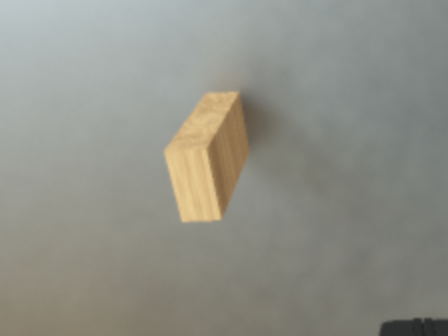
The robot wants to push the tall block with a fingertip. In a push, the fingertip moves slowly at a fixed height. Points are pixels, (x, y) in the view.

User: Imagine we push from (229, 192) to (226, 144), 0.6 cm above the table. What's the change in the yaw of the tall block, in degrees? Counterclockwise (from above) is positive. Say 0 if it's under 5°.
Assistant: 0
